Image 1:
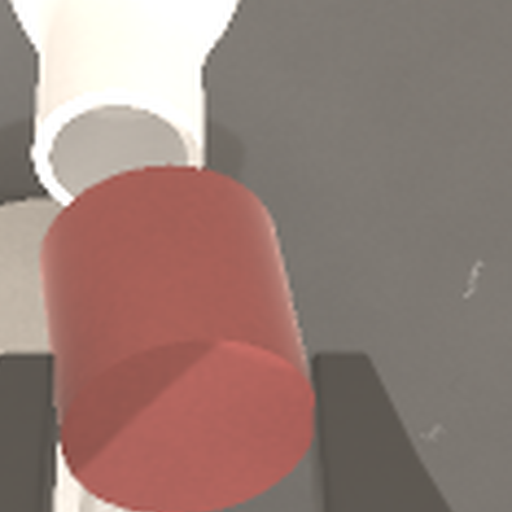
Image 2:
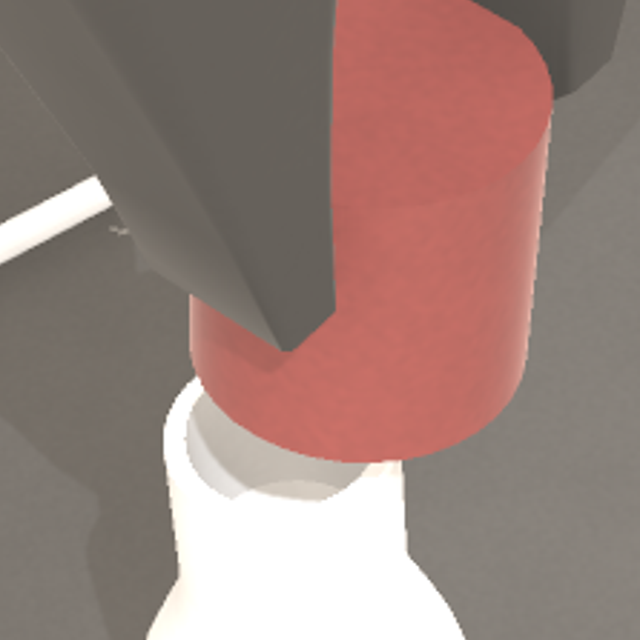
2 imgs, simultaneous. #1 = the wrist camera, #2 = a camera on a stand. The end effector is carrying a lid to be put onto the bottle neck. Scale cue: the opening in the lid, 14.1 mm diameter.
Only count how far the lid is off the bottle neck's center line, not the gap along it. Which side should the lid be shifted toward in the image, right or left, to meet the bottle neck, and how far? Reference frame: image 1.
Left, 3.2 mm

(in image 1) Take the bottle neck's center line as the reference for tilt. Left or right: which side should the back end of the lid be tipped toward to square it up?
Left

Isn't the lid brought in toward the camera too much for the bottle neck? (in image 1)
No
